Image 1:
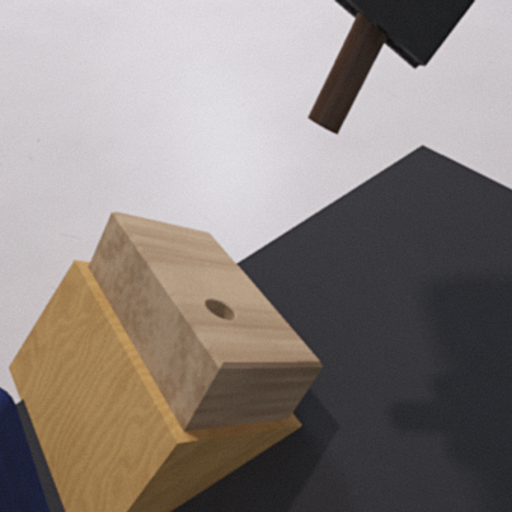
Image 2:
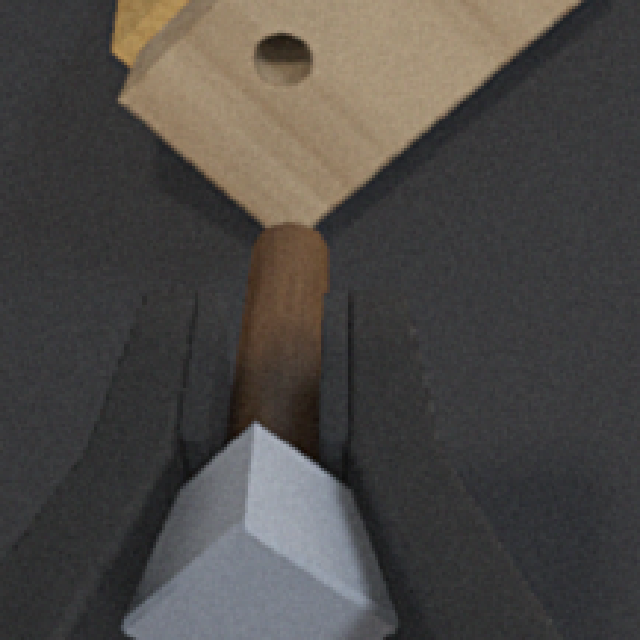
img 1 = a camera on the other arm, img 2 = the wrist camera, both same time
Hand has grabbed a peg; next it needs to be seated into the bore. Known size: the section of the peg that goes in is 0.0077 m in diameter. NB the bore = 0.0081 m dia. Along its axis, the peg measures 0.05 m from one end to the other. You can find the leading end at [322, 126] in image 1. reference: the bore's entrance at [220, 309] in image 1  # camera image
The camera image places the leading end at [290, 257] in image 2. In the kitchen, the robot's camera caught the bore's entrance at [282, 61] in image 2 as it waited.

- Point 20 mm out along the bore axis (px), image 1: [257, 242]
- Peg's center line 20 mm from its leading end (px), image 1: [366, 37]
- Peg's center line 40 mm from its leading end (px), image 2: [266, 532]
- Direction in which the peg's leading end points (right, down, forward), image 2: [0.00, -0.53, 0.85]
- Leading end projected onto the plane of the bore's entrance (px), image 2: [305, 62]
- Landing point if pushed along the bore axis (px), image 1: [224, 304]
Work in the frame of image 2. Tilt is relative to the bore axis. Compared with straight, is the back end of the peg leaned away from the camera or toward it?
Toward the camera
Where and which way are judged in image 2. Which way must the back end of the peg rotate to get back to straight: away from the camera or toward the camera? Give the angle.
Away from the camera, 2°
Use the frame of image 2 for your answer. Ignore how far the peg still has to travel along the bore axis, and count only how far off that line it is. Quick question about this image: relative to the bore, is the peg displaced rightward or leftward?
It's displaced rightward.
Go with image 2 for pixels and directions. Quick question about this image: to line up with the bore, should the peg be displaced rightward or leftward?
It should be displaced leftward.
